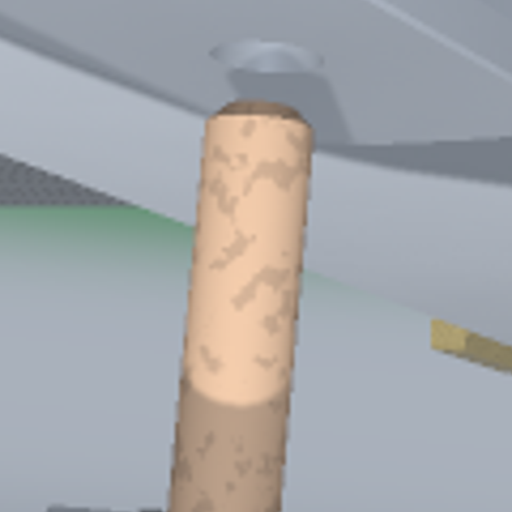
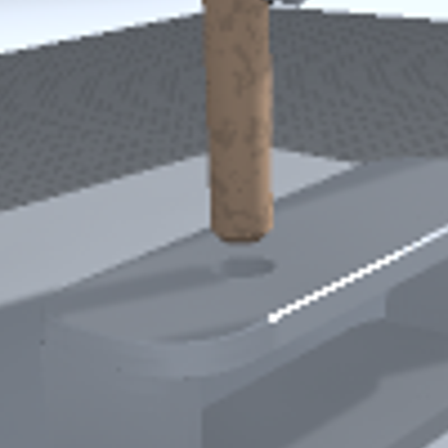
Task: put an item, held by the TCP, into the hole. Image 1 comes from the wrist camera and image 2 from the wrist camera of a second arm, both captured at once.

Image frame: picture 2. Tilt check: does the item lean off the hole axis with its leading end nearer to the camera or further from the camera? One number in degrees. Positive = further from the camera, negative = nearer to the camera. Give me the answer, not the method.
-0.2
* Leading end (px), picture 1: x=261, y=109
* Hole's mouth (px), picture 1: x=267, y=57
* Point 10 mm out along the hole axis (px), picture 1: x=256, y=183
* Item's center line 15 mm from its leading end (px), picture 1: x=243, y=299
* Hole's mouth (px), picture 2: x=243, y=267
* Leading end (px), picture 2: x=242, y=238
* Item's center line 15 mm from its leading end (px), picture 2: x=239, y=129
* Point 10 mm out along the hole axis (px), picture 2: x=242, y=196
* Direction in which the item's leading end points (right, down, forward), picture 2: [0.07, 0.89, 0.45]
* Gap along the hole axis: 4.1 mm
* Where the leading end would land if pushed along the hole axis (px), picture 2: x=242, y=266
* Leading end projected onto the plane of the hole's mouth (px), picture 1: x=265, y=58
